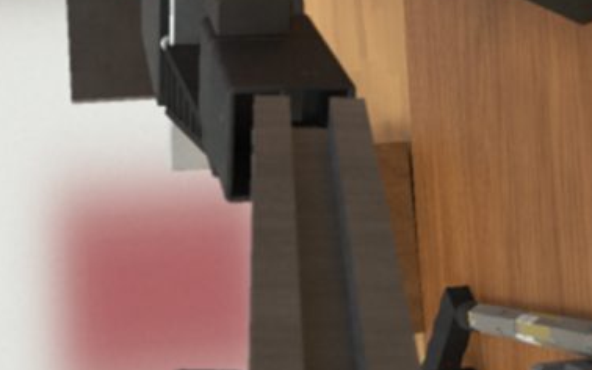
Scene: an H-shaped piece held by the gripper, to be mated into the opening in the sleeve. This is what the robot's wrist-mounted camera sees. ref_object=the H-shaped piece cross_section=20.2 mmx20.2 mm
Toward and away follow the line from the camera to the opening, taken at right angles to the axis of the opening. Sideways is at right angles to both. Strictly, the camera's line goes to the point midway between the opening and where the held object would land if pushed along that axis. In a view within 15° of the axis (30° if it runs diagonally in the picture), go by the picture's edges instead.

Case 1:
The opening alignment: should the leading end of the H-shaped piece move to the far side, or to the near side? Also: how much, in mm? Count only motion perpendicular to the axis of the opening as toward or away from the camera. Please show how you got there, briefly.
Tip at [306, 142], opening at [290, 144]
Gap along the axis ≈ 11.2 mm
Pushed straight in, it lands at [293, 116]
Its miss has a component of 23.7 px to the near side
Scale that way ≈ 4.39 px/mm
Offset = 23.7 / 4.39 = 5.4 mm
So: Far side, 5.4 mm
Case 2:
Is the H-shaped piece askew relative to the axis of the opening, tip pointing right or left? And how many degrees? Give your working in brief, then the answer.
Tip at [306, 142]
50 mm back along its center line: [320, 312]
If it were straight, that would be at [386, 304]
The difference has a component of 63.2 px left
At about 7.06 px/mm, that's 63.2 / 7.06 = 9.0 mm
Its rear end leans asin(9.0 / 50) = 10° that way, so its tip points right
So: Right, 10°
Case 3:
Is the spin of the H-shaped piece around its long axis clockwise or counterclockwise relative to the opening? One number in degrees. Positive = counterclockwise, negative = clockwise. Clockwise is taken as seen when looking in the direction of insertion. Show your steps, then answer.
Across its tip, its midline runs from [259, 141] to [354, 143]
Matched to the opening, that would run from [259, 140] to [354, 144]
So it's rolled about 1° counterclockwise
So: 1
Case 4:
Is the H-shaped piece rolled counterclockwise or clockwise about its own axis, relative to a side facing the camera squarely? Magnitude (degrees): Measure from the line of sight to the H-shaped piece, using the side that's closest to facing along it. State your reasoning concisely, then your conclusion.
Across its tip, its midline runs from [259, 141] to [354, 143]
Square to the camera, that would run from [259, 146] to [354, 138]
So it's rolled about 7° clockwise
So: Clockwise, 7°
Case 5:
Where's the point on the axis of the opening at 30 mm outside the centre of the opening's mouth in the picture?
[327, 224]
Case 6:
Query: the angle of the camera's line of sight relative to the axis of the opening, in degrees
30°
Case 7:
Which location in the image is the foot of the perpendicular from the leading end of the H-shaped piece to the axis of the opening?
[302, 171]
